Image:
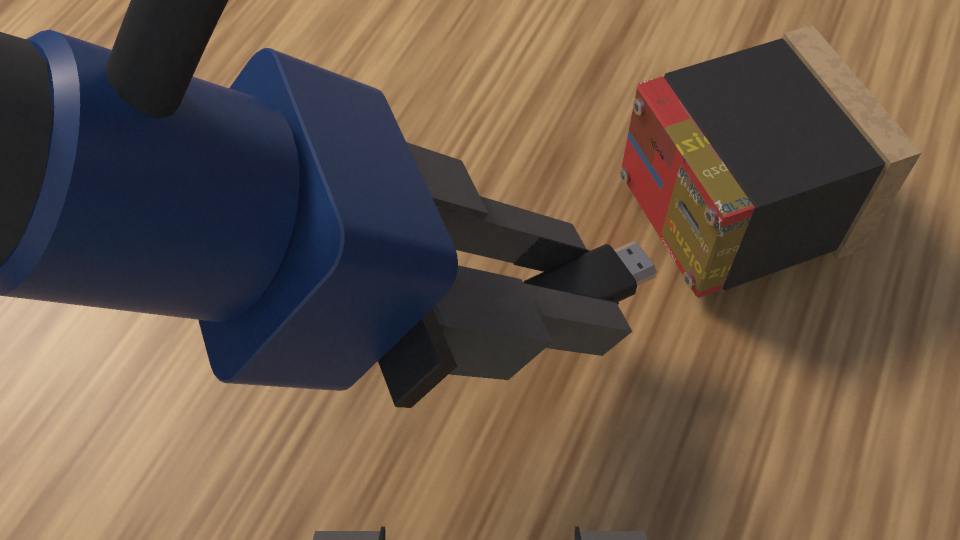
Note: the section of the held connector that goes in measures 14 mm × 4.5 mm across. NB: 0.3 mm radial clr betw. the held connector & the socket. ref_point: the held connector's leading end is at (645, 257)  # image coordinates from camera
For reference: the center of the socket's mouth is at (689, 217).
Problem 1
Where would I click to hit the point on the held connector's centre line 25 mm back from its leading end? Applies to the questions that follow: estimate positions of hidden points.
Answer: (578, 288)

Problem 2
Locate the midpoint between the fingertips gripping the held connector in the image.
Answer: (589, 288)

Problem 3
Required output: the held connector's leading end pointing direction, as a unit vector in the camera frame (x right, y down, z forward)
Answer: [0.89, -0.39, 0.25]

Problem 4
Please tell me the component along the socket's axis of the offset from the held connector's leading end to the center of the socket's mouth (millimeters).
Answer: 25.3 mm

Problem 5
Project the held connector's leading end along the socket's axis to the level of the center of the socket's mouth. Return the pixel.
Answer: (713, 233)

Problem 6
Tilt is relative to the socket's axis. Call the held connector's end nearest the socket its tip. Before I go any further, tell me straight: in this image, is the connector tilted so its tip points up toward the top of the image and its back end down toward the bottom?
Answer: Yes

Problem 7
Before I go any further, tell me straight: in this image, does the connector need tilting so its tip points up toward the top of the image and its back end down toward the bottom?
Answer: No

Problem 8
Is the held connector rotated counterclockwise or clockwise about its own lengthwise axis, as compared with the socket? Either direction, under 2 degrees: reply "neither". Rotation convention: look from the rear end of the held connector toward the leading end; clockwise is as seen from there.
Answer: neither

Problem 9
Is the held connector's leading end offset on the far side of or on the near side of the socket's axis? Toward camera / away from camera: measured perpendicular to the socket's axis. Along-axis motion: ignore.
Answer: near side

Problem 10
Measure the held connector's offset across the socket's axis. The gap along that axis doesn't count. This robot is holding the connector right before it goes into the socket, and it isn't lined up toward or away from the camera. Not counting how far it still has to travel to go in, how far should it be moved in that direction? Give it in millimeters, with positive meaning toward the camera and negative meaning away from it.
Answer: -13.8 mm
